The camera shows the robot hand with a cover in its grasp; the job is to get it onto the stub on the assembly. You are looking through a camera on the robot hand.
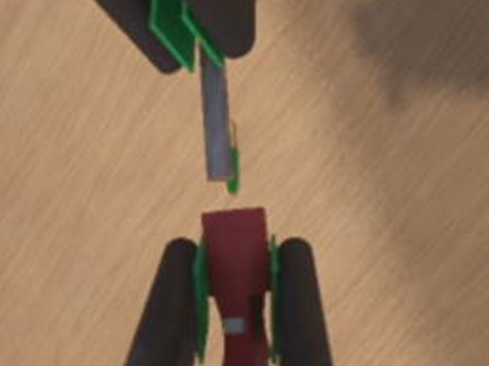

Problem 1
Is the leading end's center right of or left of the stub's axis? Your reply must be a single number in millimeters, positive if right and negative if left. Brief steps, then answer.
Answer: Leading end at (232, 210), stub at (220, 179)
Gap along the axis ≈ 8.2 mm
Pushed straight on, it lands at (230, 172)
Its miss has a component of 10.4 px right
Scale that way ≈ 4.57 px/mm
Offset = 10.4 / 4.57 = 2.3 mm
=> 2.3

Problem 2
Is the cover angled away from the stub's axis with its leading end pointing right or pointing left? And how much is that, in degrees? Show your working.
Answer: Leading end at (232, 210)
30 mm back along its center line: (247, 349)
If it were straight, that would be at (242, 352)
The difference has a component of 4.9 px right
At about 4.75 px/mm, that's 4.9 / 4.75 = 1.0 mm
Its tail end leans asin(1.0 / 30) = 2° that way, so its leading end points left
=> 2 deg left

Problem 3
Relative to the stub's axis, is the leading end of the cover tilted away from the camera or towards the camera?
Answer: towards
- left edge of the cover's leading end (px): (200, 213)
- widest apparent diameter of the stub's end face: 27 px
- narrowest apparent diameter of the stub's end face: 6 px
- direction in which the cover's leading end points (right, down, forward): [-0.10, -0.99, -0.01]
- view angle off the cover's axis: 88 deg
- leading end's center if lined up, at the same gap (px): (222, 215)
